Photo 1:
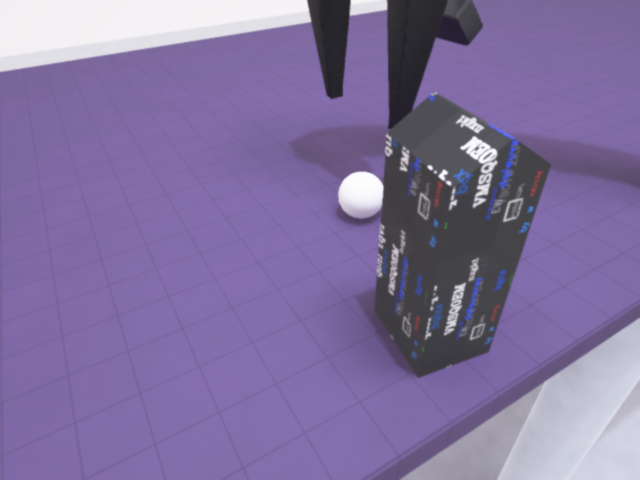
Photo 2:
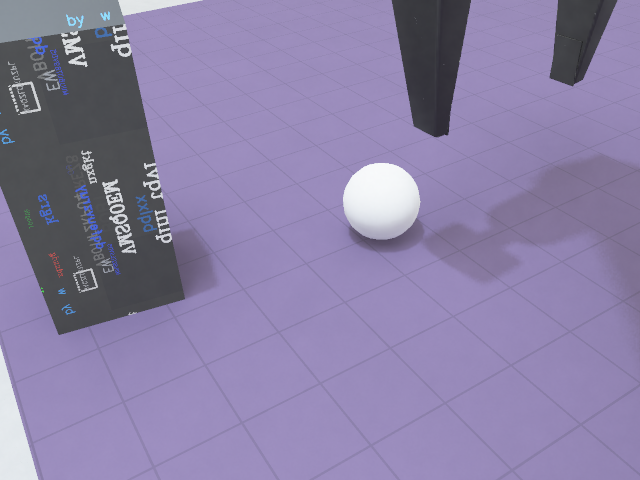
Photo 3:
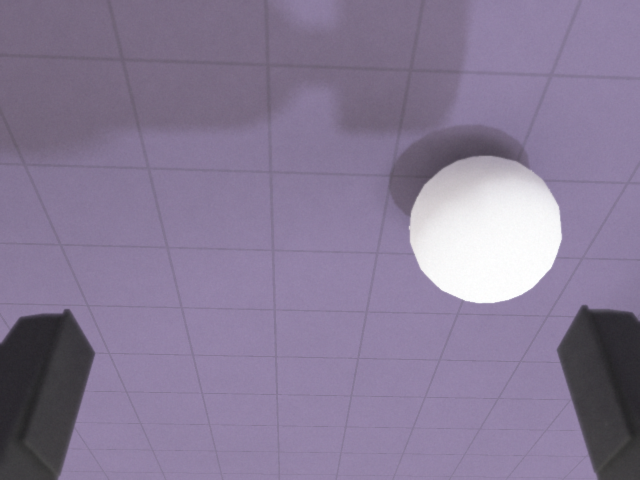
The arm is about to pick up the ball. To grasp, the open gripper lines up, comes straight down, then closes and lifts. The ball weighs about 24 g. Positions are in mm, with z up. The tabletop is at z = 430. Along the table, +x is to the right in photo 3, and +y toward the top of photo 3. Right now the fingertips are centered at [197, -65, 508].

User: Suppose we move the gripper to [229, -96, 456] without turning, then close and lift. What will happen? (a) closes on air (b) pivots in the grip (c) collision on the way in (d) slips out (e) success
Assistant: e

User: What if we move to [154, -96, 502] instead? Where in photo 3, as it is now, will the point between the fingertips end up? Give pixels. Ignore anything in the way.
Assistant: [134, 381]

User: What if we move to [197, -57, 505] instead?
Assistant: [325, 288]
